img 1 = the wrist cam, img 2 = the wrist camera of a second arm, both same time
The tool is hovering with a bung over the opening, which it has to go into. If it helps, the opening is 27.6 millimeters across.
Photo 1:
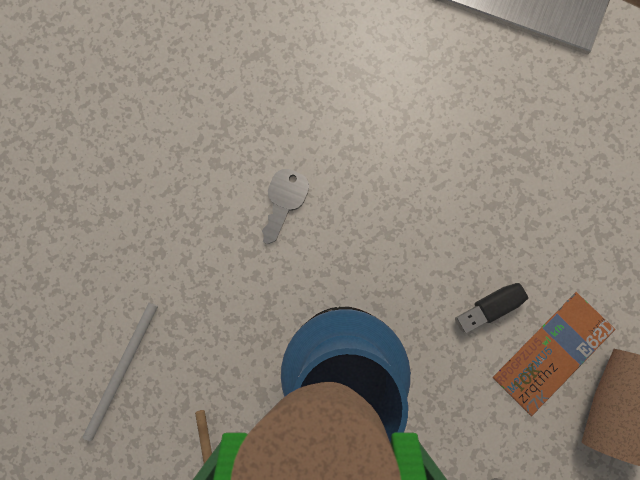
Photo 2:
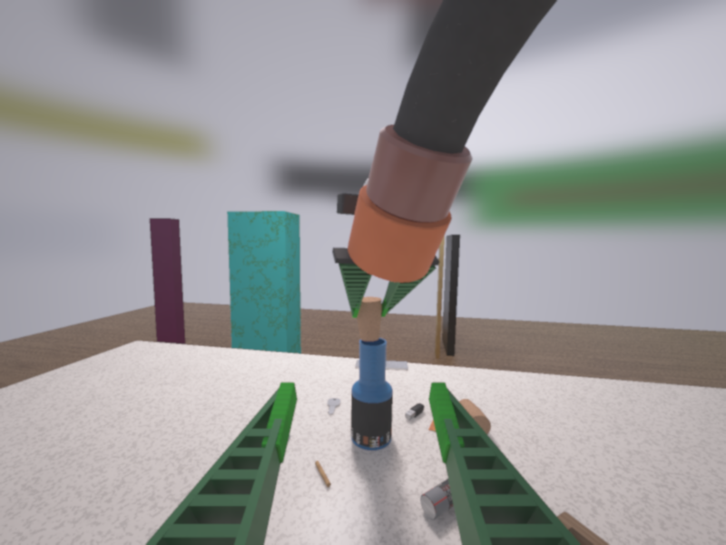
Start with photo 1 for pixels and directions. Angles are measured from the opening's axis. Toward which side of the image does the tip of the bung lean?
Right

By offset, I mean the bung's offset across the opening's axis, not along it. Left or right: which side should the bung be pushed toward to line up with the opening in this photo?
right

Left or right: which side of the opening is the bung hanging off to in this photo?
left

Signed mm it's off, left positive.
5.1 mm

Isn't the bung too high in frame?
No

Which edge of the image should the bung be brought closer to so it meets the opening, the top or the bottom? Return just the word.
top
